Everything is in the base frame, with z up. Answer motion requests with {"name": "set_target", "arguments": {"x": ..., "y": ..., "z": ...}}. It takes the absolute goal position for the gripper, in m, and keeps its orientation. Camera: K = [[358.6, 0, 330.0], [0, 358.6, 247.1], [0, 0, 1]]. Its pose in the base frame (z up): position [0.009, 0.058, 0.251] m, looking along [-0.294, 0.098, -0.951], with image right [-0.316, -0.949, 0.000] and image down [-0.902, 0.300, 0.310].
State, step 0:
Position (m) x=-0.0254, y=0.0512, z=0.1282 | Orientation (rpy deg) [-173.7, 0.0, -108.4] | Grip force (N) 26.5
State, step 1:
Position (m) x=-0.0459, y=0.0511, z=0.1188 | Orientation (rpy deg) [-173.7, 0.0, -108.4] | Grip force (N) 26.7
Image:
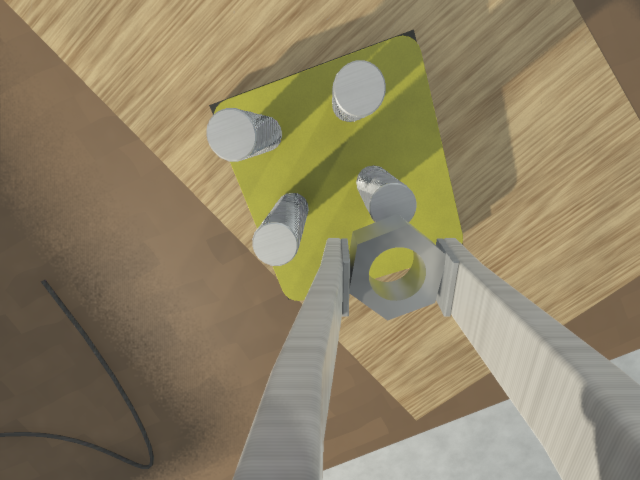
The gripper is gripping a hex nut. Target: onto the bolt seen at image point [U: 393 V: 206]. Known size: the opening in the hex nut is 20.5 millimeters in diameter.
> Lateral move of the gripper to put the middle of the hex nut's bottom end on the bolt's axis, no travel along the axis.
{"name": "set_target", "arguments": {"x": -0.0284, "y": 0.0429, "z": 0.1188}}
